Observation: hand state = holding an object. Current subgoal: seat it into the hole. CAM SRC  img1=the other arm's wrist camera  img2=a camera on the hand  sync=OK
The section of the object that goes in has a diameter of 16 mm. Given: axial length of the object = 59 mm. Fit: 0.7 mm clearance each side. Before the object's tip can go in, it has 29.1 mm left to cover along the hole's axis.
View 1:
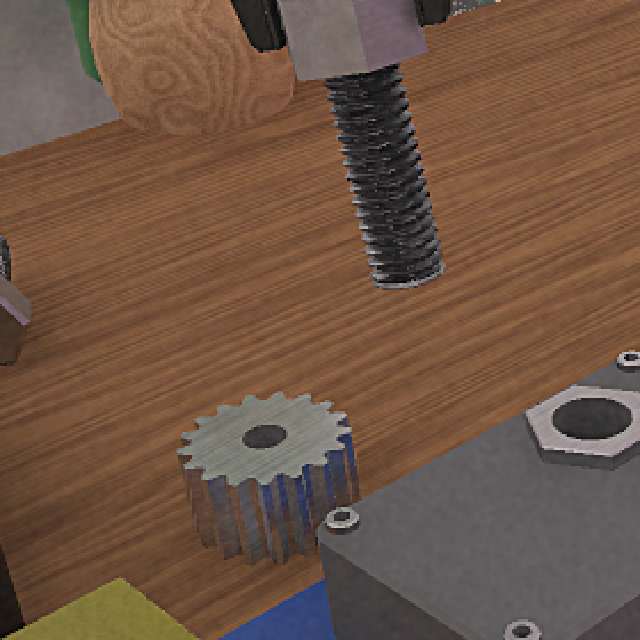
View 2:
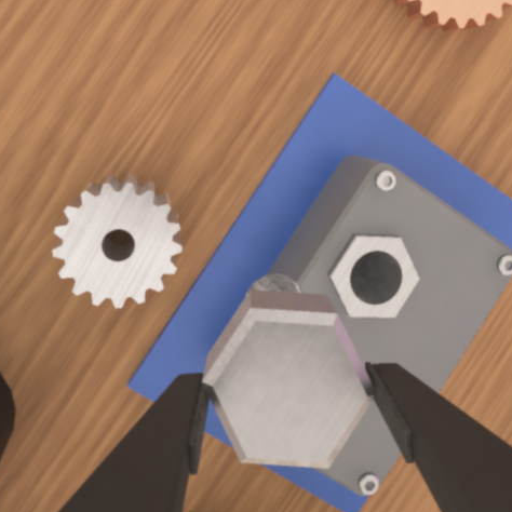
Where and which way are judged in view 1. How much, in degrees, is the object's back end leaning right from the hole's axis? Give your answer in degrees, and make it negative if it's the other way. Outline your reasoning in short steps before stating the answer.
Leading end at [409, 277]
50 mm back along its center line: [351, 26]
If it were straight, that would be at [382, 29]
The difference has a component of 33.0 px left
At about 5.34 px/mm, that's 33.0 / 5.34 = 6.2 mm
Its back end leans asin(6.2 / 50) = 7° that way, so its leading end points right
Answer: -7

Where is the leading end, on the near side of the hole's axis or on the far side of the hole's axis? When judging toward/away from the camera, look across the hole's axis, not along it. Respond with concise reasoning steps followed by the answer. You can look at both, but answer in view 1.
View 1: leading end at [409, 277], hole at [592, 418]
View 2: leading end at [274, 303], hole at [376, 277]
Let g be the gap along the axis, d the offset away from view 1's camera, and s the offset to the right in view 1
s ≈ -36.3 mm
In view 1 it looks 30.1 mm out along the axis: 0.85 g + 0.52 d + 0.04 s = 30.1
In view 2 it looks -16.0 mm out along the axis: 0.44 g - 0.72 d + 0.53 s = -16.0
Solving: g = 29.0 mm, d = 13.2 mm
Answer: far side

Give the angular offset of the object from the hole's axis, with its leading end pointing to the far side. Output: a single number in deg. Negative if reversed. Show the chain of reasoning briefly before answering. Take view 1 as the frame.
If it were straight, the object would be seen about 65° from end-on
It's seen about 73° from end-on
Its back end leans 73 - 65 = 8° to the far side, so its leading end points to the near side
Answer: -8
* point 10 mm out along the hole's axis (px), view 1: [591, 377]
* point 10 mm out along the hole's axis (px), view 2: [388, 287]
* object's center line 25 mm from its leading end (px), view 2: [279, 331]
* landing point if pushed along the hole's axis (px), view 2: [256, 272]
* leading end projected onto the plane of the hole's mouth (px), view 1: [422, 398]

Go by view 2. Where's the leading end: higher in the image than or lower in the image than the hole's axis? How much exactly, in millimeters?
3.4 mm higher

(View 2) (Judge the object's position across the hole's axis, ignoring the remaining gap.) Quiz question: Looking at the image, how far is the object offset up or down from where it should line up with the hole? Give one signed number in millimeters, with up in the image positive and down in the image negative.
+3.4 mm
